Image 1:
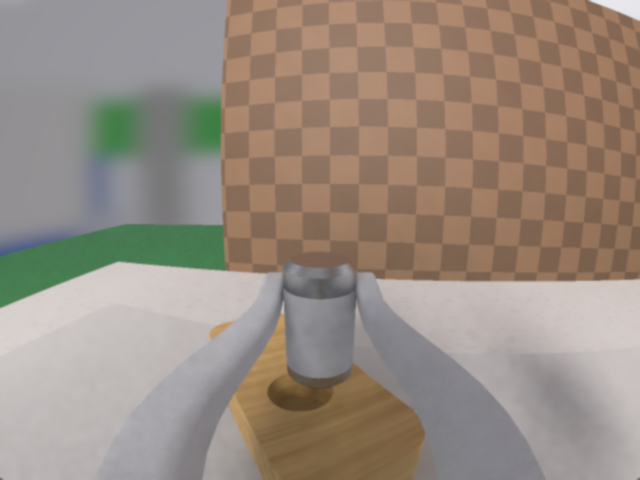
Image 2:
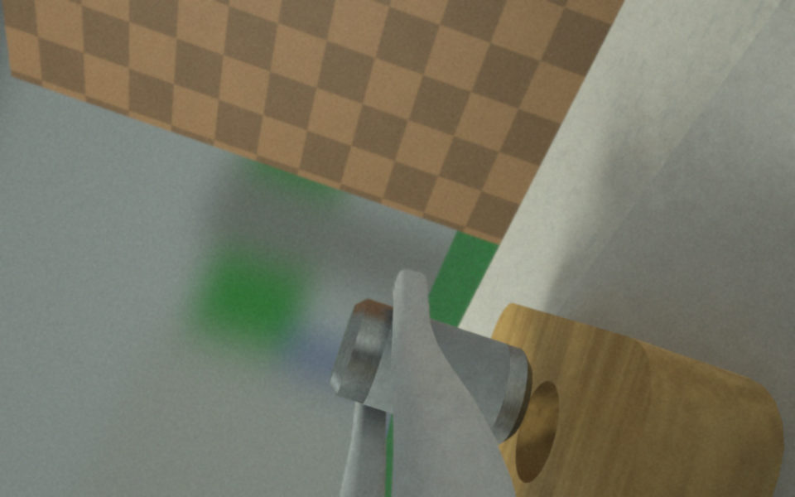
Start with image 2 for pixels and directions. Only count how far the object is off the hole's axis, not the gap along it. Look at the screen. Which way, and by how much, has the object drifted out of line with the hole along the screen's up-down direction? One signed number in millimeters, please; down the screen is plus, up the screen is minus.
-4.8 mm
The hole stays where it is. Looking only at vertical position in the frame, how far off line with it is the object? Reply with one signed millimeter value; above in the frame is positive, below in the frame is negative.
+4.8 mm
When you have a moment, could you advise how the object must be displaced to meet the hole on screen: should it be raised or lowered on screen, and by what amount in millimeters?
Lowered, 4.8 mm
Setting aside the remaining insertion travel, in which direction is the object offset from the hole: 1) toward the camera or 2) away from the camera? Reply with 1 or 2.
1
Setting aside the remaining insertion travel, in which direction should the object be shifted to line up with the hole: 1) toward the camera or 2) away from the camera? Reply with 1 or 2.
2
